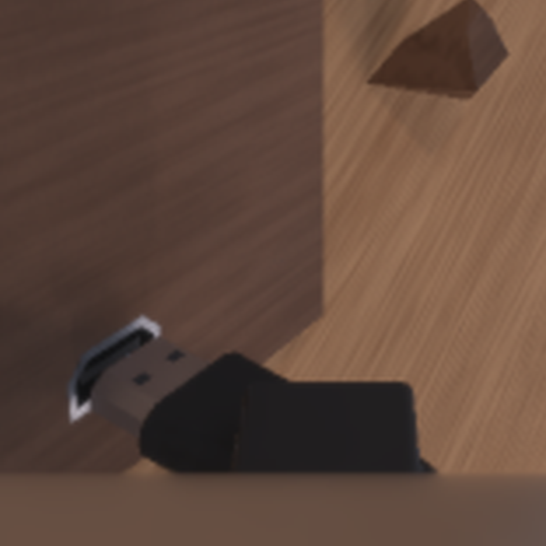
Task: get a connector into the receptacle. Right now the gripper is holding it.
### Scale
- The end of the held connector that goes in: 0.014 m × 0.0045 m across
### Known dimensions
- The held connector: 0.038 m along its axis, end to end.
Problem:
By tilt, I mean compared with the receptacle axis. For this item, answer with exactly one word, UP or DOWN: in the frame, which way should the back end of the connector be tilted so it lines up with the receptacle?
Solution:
UP

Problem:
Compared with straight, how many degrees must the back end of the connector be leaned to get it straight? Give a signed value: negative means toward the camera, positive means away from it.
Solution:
-6°
